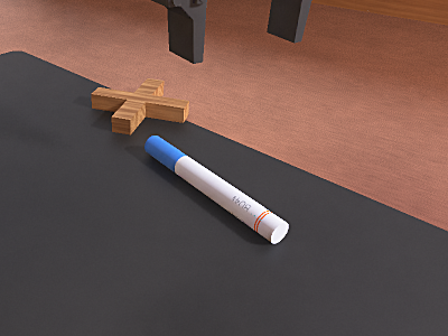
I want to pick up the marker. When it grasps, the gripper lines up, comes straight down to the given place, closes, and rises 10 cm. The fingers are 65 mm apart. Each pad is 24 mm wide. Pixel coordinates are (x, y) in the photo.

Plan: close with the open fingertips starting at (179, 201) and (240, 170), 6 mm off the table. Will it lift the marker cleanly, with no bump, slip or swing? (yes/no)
yes
